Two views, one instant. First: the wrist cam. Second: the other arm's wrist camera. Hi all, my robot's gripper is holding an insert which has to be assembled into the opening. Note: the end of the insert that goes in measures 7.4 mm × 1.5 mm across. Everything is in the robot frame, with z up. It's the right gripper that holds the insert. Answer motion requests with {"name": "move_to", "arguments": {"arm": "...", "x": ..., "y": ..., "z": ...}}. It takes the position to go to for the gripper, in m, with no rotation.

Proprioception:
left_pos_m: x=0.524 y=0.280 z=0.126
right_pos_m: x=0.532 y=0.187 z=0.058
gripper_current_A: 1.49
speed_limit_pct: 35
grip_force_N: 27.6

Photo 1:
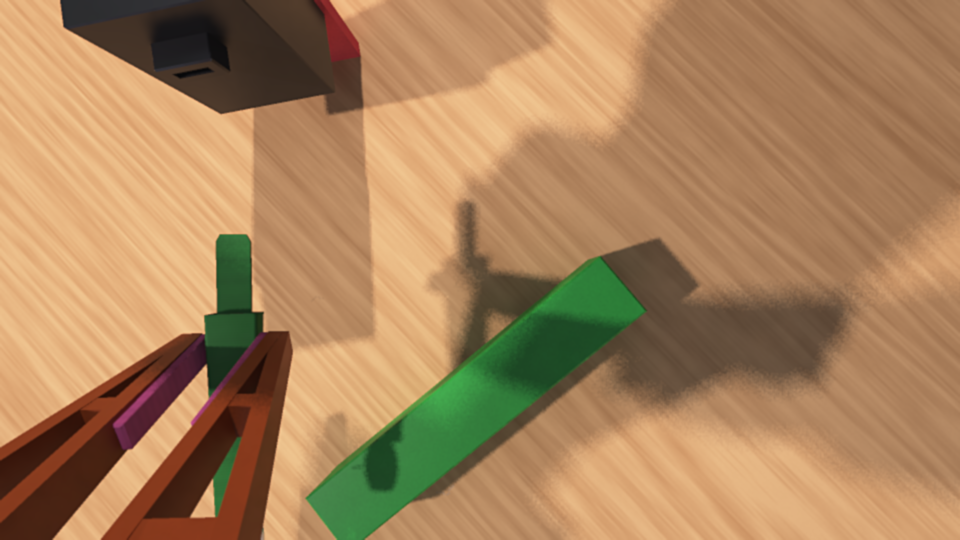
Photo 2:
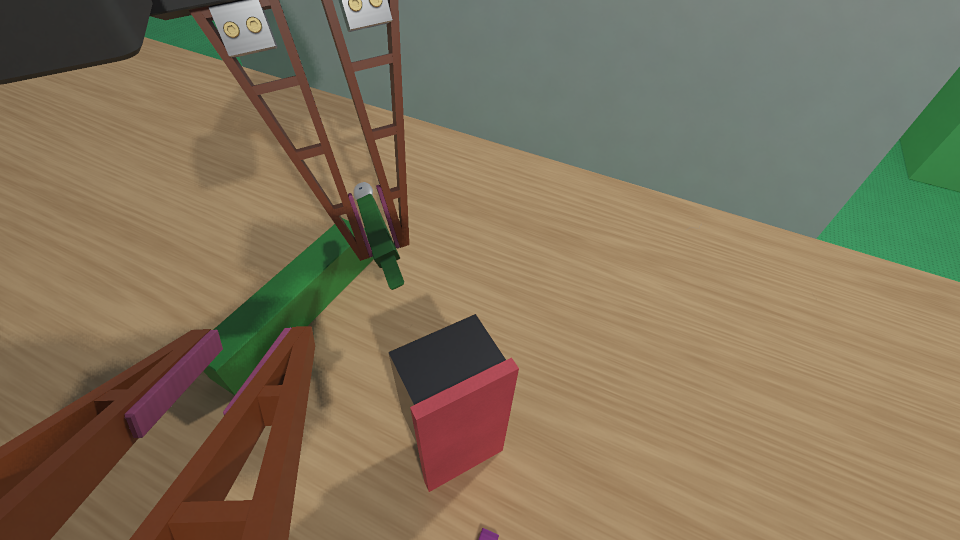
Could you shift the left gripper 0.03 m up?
{"name": "move_to", "arguments": {"arm": "left", "x": 0.524, "y": 0.280, "z": 0.156}}
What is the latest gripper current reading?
1.49 A
